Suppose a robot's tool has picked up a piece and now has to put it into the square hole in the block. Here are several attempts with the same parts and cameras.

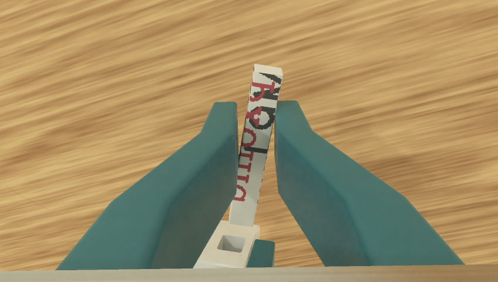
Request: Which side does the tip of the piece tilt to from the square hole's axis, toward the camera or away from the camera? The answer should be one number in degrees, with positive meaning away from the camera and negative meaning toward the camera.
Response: 2
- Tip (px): (241, 218)
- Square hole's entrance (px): (231, 243)
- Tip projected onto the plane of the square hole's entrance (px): (240, 247)

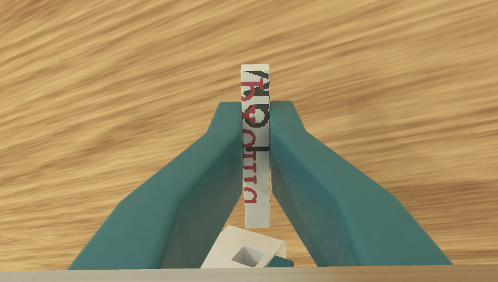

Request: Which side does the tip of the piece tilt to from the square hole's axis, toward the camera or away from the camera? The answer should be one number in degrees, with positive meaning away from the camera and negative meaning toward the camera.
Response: 0
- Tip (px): (257, 220)
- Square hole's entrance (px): (248, 256)
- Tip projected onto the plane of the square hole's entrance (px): (258, 246)

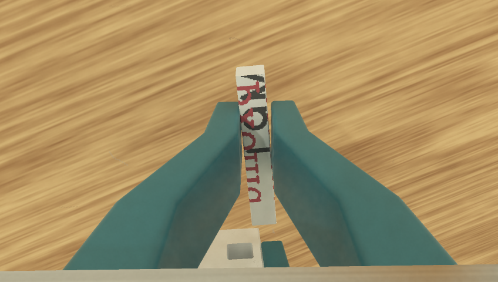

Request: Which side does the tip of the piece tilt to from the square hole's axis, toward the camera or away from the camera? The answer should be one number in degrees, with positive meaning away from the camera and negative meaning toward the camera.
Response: 4
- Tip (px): (263, 217)
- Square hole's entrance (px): (240, 250)
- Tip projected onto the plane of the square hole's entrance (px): (264, 242)

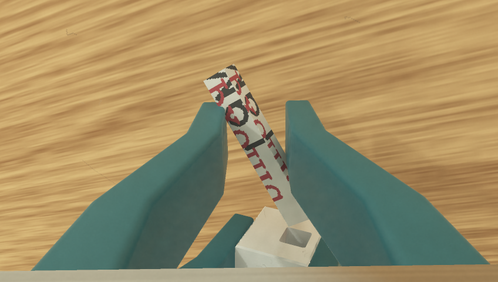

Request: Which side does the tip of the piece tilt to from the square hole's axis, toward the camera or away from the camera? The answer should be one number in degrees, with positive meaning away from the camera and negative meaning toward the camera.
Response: -10
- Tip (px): (302, 216)
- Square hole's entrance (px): (295, 237)
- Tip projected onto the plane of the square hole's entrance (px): (300, 237)

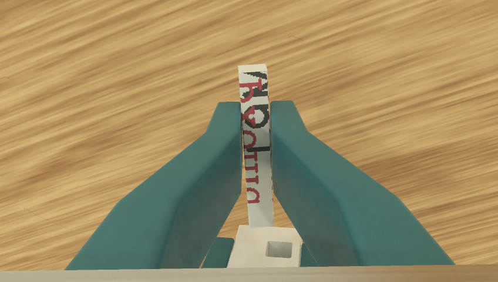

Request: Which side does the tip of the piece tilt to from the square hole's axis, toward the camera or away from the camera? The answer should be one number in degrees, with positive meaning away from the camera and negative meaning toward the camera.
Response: 1
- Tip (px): (260, 220)
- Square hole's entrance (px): (279, 249)
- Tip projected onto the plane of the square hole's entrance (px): (261, 245)

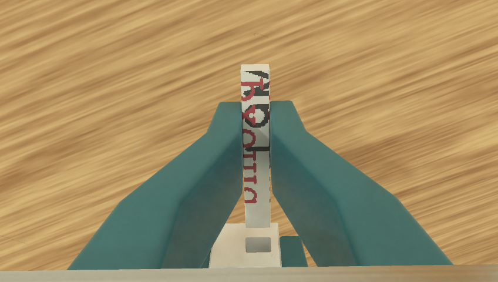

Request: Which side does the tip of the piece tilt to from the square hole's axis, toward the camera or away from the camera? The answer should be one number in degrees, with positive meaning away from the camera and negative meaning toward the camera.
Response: 0
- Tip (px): (257, 220)
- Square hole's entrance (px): (258, 244)
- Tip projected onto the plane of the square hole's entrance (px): (258, 244)

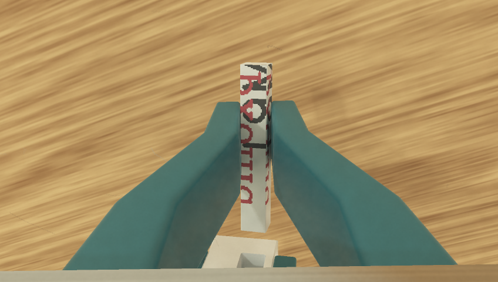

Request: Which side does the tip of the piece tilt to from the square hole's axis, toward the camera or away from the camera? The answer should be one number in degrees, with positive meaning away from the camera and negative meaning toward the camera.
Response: -9
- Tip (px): (255, 226)
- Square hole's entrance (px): (251, 261)
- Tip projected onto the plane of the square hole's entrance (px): (256, 262)

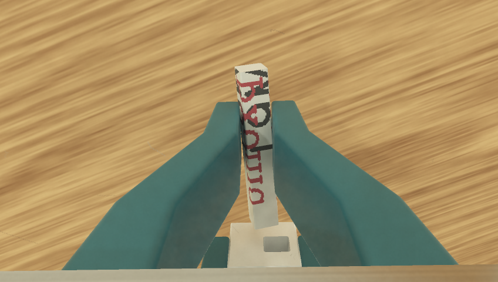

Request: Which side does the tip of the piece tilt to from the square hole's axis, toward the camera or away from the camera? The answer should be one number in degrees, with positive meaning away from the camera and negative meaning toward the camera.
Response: 0
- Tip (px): (263, 220)
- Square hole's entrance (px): (276, 243)
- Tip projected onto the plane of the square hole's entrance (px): (264, 240)
